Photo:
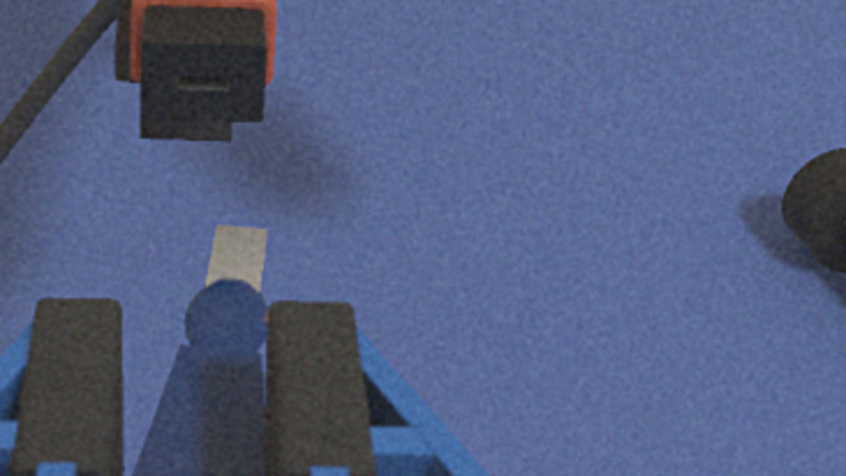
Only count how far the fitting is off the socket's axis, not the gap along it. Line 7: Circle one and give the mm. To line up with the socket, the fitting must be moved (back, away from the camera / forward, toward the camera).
Forward, toward the camera, 6.8 mm

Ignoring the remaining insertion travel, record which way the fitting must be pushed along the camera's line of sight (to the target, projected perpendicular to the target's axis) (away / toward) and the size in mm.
Toward, 6.8 mm

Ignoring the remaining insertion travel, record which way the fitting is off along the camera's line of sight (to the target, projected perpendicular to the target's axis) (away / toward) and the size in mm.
Away, 6.8 mm

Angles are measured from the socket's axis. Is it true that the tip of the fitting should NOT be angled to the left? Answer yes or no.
no

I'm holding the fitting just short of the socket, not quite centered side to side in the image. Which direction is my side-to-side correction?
Leftward.

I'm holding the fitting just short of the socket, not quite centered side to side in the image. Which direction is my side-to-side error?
Rightward.

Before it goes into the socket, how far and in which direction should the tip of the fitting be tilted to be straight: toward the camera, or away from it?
3° away from the camera

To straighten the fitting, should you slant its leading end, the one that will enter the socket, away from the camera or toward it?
away

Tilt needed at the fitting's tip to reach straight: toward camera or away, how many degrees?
Away, 3°
